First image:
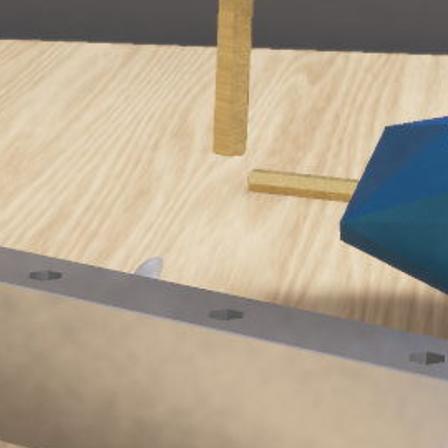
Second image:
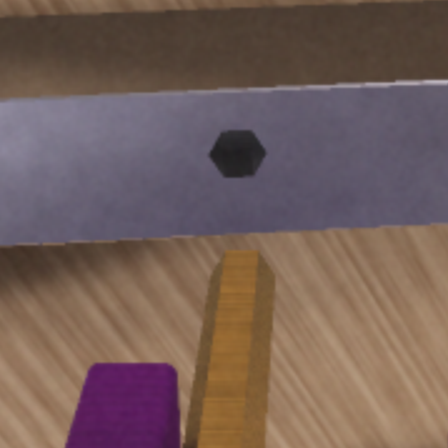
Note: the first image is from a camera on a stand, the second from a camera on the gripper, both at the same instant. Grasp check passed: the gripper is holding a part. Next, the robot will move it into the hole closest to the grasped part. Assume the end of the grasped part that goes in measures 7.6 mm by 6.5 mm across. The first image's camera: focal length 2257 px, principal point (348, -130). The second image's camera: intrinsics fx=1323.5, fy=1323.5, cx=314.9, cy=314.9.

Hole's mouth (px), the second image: (237, 154)
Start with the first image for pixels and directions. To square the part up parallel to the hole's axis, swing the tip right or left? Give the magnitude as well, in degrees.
Right, 2°
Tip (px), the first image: (229, 152)
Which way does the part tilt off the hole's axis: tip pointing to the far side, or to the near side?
Far side
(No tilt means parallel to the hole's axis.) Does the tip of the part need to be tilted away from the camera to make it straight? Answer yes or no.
no
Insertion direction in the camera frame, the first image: [-0.02, 0.99, 0.10]
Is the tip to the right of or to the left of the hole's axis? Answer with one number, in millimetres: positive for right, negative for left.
0.2
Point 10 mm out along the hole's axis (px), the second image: (239, 185)
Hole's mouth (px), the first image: (225, 314)
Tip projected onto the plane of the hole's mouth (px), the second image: (236, 154)
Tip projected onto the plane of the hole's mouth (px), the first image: (226, 314)
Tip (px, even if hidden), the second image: (243, 274)
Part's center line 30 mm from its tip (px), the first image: (235, 9)
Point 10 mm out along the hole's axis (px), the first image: (226, 267)
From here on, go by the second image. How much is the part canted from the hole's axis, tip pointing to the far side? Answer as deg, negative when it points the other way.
3
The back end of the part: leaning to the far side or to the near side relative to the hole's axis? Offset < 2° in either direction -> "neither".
Near side
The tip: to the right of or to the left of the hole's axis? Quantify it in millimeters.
Left, 0.2 mm
